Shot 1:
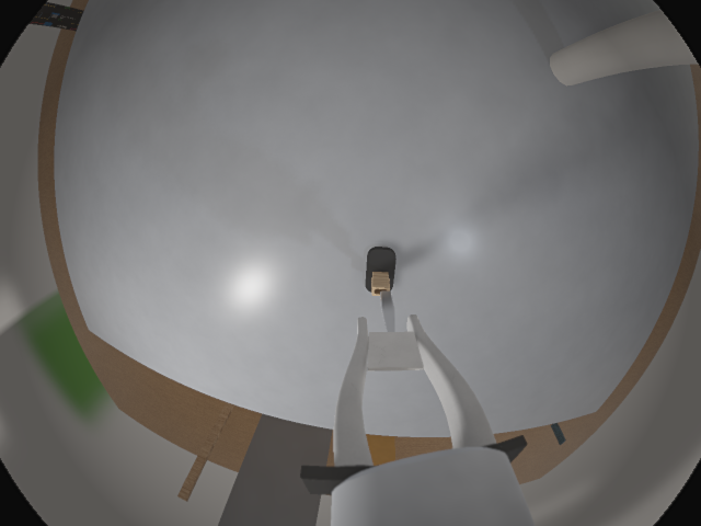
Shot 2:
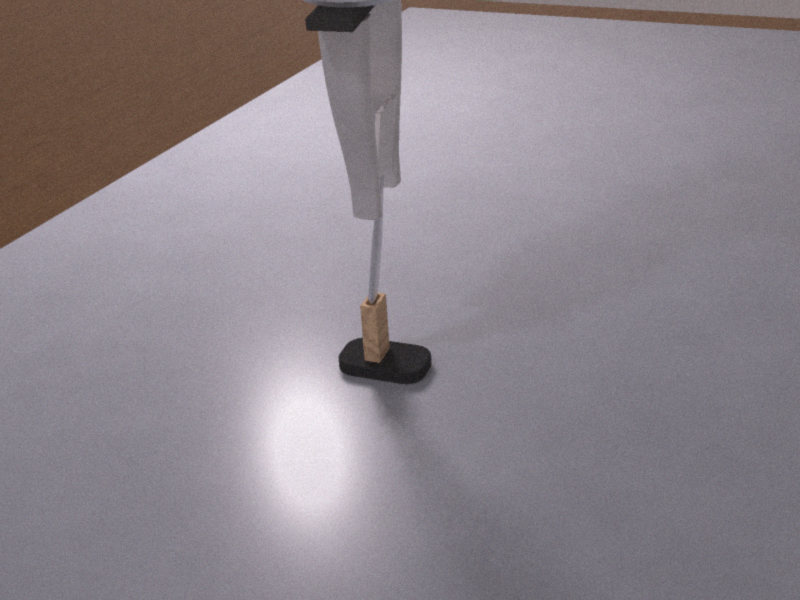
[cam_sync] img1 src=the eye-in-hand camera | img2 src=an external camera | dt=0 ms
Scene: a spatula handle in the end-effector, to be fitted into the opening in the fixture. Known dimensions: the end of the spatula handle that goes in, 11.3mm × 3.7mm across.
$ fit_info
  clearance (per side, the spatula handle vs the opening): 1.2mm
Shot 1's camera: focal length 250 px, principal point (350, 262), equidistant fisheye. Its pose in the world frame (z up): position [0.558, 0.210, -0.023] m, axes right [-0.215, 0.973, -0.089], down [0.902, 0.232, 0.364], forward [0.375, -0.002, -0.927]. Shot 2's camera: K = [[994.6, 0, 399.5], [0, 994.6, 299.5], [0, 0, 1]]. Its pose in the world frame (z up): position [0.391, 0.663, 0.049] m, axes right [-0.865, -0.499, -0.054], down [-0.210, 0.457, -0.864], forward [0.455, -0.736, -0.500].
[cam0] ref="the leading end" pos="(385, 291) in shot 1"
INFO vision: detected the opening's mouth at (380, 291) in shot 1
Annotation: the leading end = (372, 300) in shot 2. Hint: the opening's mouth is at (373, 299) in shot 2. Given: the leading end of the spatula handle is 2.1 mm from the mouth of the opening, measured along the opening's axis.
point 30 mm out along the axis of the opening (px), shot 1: (381, 308)
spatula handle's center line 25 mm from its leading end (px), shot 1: (386, 301)
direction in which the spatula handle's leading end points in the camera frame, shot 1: [0.08, -0.24, 0.97]
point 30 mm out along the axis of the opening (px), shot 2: (369, 253)
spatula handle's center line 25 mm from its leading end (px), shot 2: (375, 263)
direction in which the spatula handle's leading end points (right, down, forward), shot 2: [-0.07, 0.84, 0.54]
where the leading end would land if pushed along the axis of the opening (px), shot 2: (373, 303)
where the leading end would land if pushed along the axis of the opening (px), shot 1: (385, 290)
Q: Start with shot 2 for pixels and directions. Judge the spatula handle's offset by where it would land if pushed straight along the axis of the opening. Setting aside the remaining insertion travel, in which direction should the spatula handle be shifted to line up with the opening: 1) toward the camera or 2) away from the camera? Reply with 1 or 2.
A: 2
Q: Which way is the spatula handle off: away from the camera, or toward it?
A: toward
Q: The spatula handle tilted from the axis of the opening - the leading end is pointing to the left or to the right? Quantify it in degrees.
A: 7° left
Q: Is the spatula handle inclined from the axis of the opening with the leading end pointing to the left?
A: yes
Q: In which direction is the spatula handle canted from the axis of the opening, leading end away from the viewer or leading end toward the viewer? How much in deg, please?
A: 3° away
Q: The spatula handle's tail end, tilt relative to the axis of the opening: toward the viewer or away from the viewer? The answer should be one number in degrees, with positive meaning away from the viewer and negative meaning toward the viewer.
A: -3
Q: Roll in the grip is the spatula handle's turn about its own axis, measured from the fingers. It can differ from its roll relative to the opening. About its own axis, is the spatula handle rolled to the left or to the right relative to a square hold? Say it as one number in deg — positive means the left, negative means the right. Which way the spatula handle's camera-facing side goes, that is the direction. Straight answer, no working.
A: 1
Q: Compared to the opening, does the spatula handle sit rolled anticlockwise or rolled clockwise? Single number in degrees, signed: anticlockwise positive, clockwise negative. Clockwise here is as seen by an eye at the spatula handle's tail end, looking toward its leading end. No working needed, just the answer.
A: 4
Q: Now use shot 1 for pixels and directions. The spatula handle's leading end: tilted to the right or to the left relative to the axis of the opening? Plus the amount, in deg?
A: 1° left
